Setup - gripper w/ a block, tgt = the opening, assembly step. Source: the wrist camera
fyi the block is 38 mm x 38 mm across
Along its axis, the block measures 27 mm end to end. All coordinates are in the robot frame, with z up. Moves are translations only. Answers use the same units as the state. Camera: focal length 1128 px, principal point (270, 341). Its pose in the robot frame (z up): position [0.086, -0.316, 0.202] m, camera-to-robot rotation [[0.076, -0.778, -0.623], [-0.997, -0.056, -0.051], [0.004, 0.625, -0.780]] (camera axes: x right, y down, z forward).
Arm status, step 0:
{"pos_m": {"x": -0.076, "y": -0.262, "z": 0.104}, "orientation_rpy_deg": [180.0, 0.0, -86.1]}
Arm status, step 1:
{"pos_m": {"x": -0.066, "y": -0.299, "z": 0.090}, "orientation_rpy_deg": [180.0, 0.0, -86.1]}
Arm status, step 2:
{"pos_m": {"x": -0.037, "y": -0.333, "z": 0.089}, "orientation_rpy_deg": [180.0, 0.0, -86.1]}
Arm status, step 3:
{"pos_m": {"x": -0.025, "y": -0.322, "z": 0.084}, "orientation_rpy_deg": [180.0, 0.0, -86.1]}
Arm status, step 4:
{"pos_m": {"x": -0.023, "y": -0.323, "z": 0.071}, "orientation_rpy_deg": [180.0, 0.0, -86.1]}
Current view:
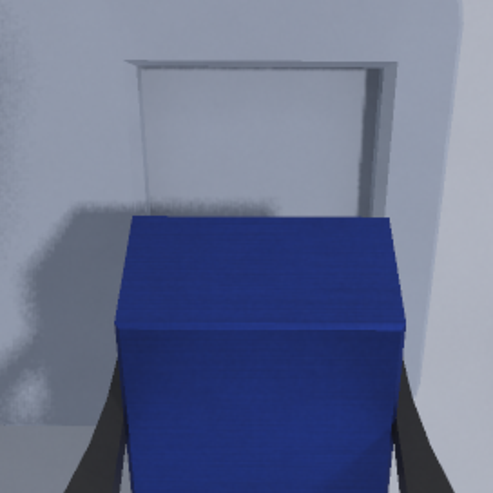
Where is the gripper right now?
{"x": -0.023, "y": -0.323, "z": 0.071}
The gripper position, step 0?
{"x": -0.076, "y": -0.262, "z": 0.104}
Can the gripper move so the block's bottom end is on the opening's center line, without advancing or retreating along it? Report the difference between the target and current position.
{"x": 0.005, "y": 0.001, "z": 0.000}
